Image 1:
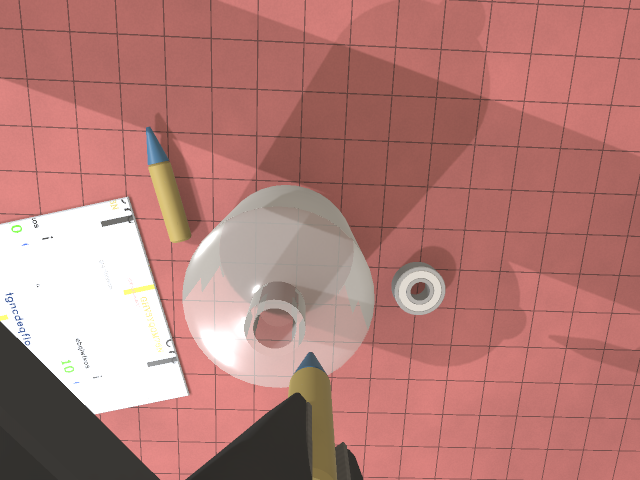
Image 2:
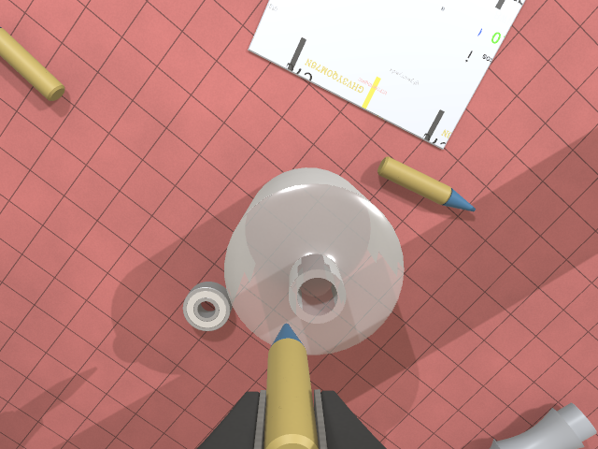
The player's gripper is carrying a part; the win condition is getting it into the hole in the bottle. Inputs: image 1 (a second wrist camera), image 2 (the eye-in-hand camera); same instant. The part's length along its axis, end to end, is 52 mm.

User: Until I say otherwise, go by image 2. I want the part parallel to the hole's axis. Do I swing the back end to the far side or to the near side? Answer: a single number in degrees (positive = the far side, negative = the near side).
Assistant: 0
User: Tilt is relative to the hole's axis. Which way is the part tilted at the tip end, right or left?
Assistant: Left
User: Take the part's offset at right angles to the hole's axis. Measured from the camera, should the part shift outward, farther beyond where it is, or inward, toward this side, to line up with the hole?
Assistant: Inward
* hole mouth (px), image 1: [274, 328]
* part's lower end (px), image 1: [310, 355]
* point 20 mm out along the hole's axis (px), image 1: [269, 361]
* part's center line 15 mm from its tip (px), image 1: [310, 382]
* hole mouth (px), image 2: [317, 296]
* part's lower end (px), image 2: [286, 326]
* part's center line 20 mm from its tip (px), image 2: [287, 362]
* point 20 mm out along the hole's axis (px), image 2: [321, 325]
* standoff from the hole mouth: 8.6 mm
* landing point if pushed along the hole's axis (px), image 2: [286, 314]
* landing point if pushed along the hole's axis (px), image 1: [310, 341]
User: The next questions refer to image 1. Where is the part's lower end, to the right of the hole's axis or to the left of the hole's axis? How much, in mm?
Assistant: 10.6 mm right
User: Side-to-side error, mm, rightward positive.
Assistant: 10.6 mm
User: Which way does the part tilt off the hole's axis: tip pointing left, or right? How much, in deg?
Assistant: 1° right
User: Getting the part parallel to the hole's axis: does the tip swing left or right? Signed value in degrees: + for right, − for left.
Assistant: -1
